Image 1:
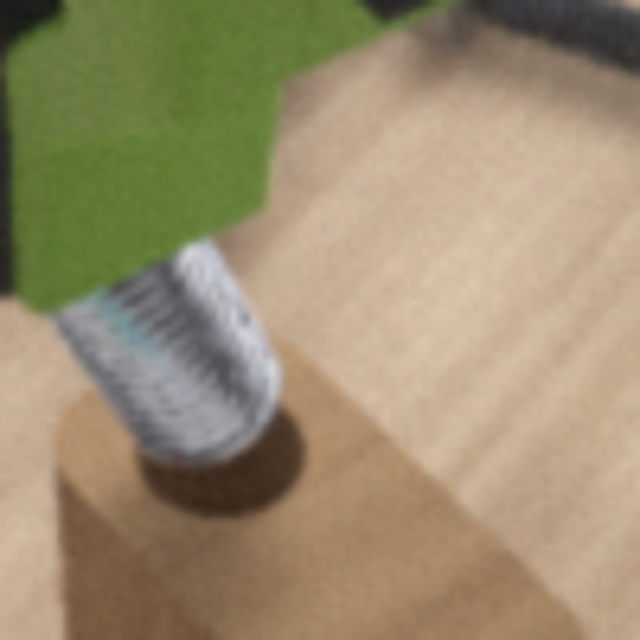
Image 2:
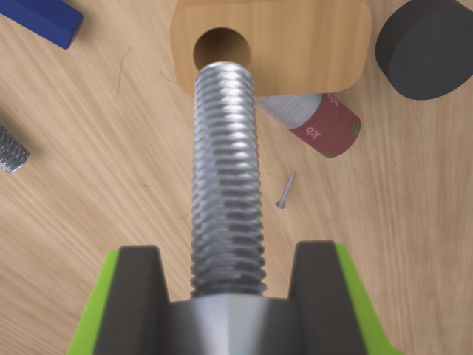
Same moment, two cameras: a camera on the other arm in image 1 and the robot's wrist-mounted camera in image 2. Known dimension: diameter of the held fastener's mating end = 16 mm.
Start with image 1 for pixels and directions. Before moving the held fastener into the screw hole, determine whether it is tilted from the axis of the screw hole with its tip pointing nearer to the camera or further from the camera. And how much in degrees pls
12 degrees further

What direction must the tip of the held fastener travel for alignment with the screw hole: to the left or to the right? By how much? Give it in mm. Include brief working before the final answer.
Tip at (201, 393), screw hole at (220, 450)
Gap along the axis ≈ 10.4 mm
Pushed straight in, it lands at (202, 465)
Its miss has a component of 18.6 px to the left
Scale that way ≈ 10.52 px/mm
Offset = 18.6 / 10.52 = 1.8 mm
=> 1.8 mm right

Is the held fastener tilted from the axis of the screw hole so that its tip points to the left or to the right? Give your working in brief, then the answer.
Tip at (201, 393)
20 mm back along its center line: (134, 288)
If it were straight, that would be at (199, 245)
The difference has a component of 65.0 px to the left
At about 11.32 px/mm, that's 65.0 / 11.32 = 5.7 mm
Its back end leans asin(5.7 / 20) = 17° that way, so its tip points to the right
=> Right

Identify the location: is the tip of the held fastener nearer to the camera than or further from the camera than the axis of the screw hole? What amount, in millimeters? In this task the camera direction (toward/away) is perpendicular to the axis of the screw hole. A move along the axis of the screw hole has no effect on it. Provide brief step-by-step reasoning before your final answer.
Image 1: tip at (201, 393), screw hole at (220, 450)
Image 2: tip at (224, 81), screw hole at (222, 56)
Let g be the gap along the axis, d the offset away from image 1's camera, and s the offset to the right in image 1
s ≈ -1.8 mm
In image 1 it looks 5.3 mm out along the axis: 0.64 g + 0.77 d = 5.3
In image 2 it looks 6.4 mm out along the axis: 0.4 g - 0.52 d - 0.75 s = 6.4
Solving: g = 10.4 mm, d = -1.7 mm
=> 1.7 mm nearer

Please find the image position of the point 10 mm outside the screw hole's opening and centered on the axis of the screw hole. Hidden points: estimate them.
(220, 381)

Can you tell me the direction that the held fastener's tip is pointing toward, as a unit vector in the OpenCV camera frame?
[0.32, 0.56, 0.77]

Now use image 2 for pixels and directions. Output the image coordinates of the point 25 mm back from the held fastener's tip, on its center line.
(225, 162)

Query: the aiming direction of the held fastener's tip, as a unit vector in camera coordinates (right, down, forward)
[-0.03, -0.88, 0.47]

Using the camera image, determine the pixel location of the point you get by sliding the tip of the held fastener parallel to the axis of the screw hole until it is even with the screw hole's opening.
(223, 64)
